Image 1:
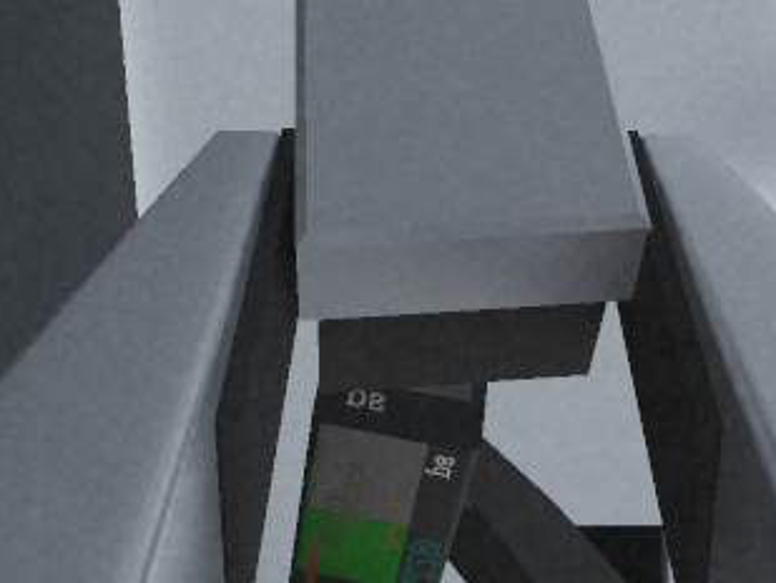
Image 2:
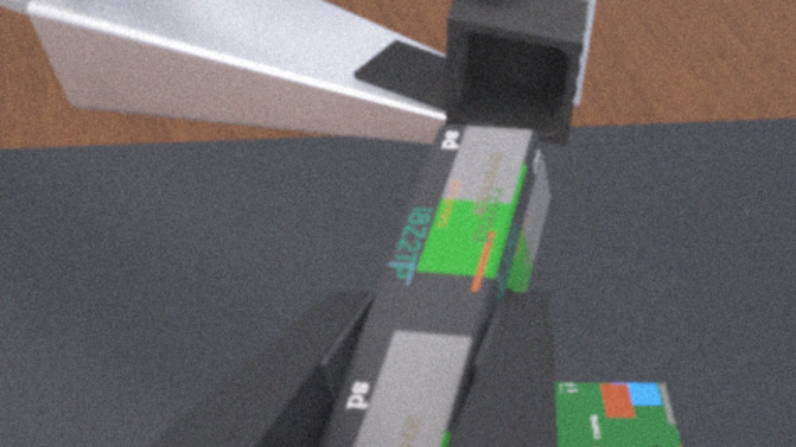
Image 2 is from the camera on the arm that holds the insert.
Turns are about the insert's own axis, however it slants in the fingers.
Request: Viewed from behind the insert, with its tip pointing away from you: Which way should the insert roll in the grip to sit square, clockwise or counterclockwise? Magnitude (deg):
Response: 0°
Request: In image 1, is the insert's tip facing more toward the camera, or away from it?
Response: toward
